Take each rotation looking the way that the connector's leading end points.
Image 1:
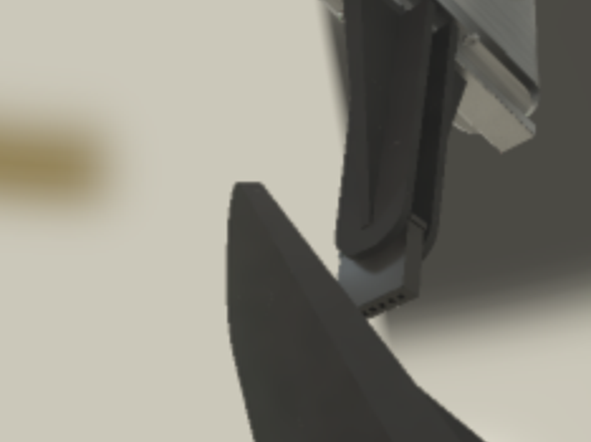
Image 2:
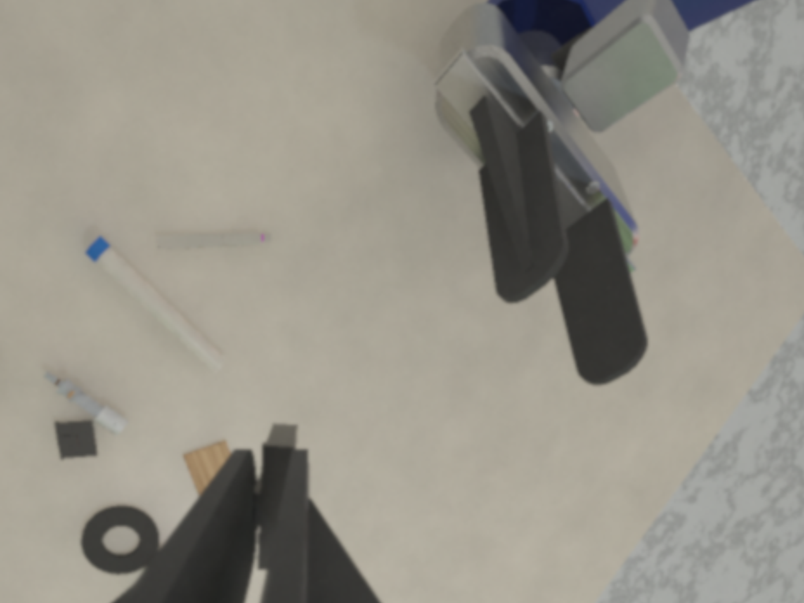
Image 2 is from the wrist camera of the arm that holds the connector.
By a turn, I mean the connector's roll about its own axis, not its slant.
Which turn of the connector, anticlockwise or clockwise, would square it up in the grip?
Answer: Anticlockwise
